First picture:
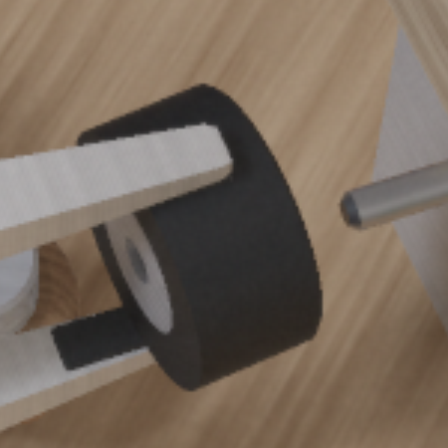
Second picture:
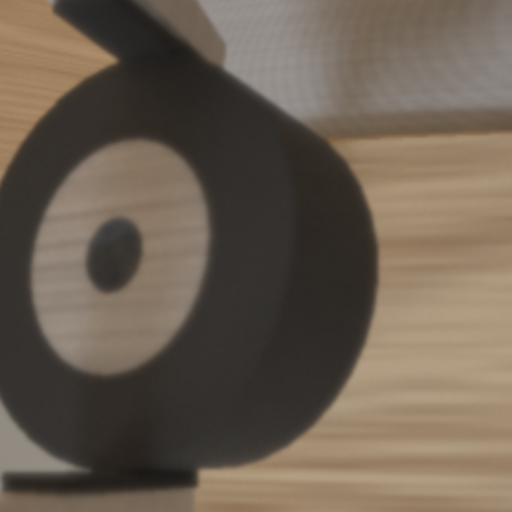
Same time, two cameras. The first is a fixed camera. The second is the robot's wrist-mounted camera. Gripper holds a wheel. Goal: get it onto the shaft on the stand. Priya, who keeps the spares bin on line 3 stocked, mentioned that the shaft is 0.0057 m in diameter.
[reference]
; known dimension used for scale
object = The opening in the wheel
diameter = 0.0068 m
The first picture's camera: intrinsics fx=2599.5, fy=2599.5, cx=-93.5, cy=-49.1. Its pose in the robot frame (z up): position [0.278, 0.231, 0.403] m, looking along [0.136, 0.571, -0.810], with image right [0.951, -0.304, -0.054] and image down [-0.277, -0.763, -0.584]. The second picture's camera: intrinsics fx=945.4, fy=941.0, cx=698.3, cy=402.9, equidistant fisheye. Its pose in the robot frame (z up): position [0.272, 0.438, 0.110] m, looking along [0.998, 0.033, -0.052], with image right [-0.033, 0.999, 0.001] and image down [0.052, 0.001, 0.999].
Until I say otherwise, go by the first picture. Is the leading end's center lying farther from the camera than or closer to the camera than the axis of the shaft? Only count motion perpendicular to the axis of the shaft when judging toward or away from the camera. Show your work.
The first picture: leading end at (257, 210), shaft at (344, 213)
The second picture: leading end at (220, 287), shaft at (200, 348)
Let g be the gap along the axis, d the offset away from the first picture's camera, and s the offset downward in the first picture
s ≈ -3.9 mm
In the first picture it looks 11.1 mm out along the axis: 0.96 g + 0.26 d = 11.1
In the second picture it looks -6.7 mm across the axis (down is positive): -0.97 d - 0.26 s = -6.7
Solving: g = 9.4 mm, d = 8.0 mm
=> Farther

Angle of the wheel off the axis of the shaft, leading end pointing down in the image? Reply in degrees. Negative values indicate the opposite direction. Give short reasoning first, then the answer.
Leading end at (257, 210)
10 mm back along its center line: (191, 237)
If it were straight, that would be at (188, 231)
The difference has a component of 6.9 px down in the image
At about 7.45 px/mm, that's 6.9 / 7.45 = 0.9 mm
Its back end leans asin(0.9 / 10) = 5° that way, so its leading end points up in the image
=> -5

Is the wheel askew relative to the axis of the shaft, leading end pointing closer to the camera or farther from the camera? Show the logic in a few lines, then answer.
Leading end at (257, 210)
10 mm back along its center line: (191, 237)
If it were straight, that would be at (188, 231)
The difference has a component of 0.8 px closer to the camera
At about 1.53 px/mm, that's 0.8 / 1.53 = 0.5 mm
Its back end leans asin(0.5 / 10) = 3° that way, so its leading end points farther from the camera
=> Farther

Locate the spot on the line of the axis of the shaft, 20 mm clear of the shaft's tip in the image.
(204, 257)

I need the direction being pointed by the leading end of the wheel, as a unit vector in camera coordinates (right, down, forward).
[0.91, -0.35, 0.20]

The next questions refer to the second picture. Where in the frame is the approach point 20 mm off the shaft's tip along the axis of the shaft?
(107, 326)

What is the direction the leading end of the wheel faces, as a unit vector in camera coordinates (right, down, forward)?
[0.07, 0.05, 1.00]

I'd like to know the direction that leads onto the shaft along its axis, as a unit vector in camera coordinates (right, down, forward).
[-0.03, 0.05, 1.00]

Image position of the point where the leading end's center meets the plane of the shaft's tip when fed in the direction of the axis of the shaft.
(256, 301)

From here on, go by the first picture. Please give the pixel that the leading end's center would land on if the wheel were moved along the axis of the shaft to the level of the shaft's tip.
(320, 190)

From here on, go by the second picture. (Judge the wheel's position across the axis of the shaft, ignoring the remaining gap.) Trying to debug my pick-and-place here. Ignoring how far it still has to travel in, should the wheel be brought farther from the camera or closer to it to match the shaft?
Farther

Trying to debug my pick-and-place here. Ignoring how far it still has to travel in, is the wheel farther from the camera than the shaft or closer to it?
Closer
